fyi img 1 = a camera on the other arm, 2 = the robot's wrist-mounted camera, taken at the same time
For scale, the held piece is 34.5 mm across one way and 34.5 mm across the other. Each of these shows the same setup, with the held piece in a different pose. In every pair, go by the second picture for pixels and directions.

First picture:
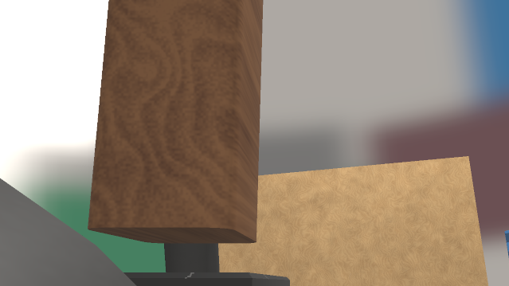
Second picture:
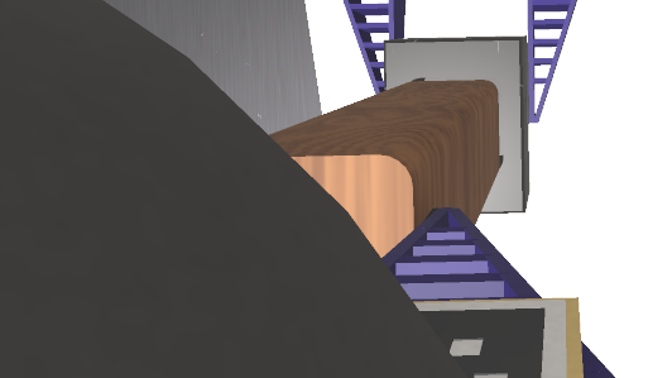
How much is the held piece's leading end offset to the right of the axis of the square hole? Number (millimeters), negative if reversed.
0
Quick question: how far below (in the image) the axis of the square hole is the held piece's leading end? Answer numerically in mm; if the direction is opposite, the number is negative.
0
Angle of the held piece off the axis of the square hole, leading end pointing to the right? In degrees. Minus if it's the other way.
0

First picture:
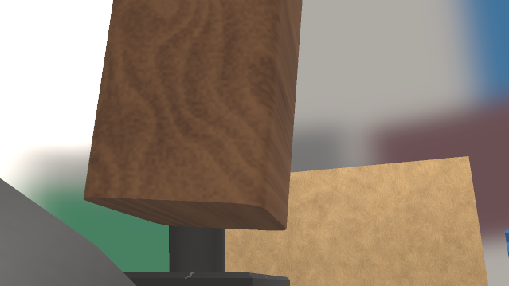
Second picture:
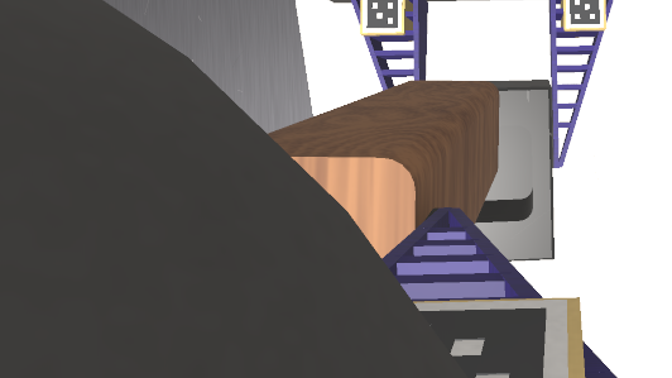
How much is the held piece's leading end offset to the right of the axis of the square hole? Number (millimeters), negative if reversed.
-11
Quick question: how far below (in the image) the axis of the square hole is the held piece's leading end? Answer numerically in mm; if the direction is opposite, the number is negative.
-18
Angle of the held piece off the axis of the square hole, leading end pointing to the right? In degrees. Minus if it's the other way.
3

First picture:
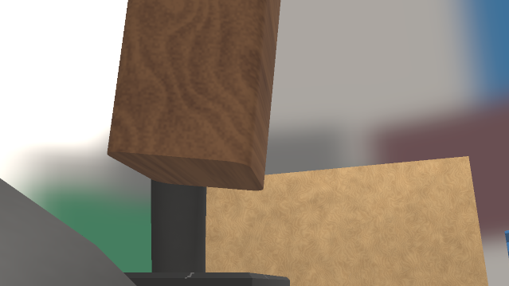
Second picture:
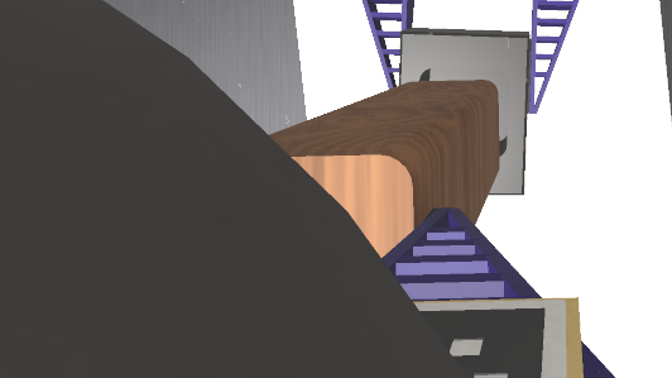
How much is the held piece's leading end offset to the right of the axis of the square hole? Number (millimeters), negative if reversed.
-2
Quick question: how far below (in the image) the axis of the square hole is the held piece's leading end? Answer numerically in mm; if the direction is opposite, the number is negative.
0
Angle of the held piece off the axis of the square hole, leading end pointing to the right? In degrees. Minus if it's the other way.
4

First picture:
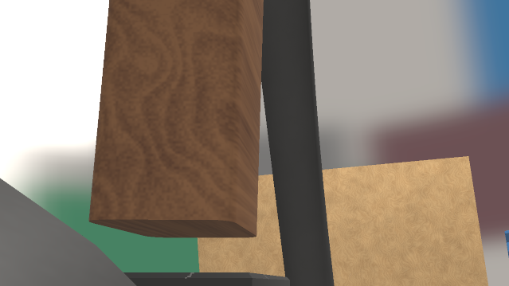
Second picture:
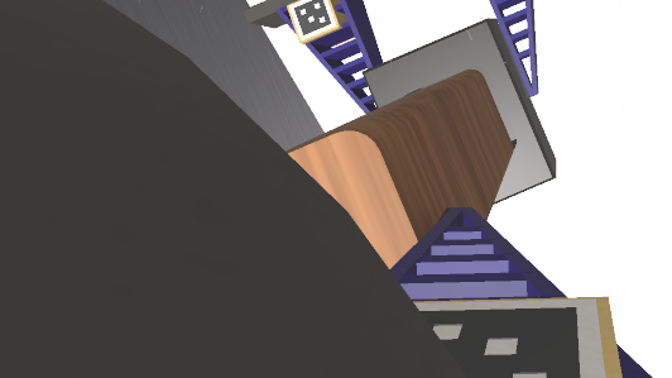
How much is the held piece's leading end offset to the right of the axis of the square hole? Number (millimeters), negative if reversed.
0
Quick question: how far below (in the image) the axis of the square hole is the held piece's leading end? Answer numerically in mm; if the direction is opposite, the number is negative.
0
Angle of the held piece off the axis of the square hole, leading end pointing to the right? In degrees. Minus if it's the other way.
0
